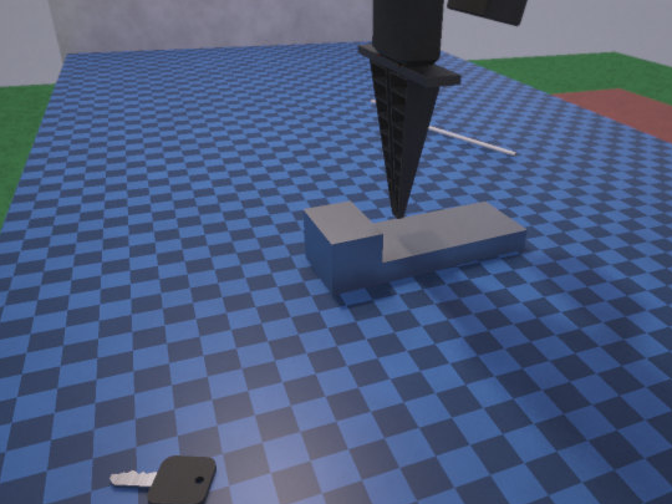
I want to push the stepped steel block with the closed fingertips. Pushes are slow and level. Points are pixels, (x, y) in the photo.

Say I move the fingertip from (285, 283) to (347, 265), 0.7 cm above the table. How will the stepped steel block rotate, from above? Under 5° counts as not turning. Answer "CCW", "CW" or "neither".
neither
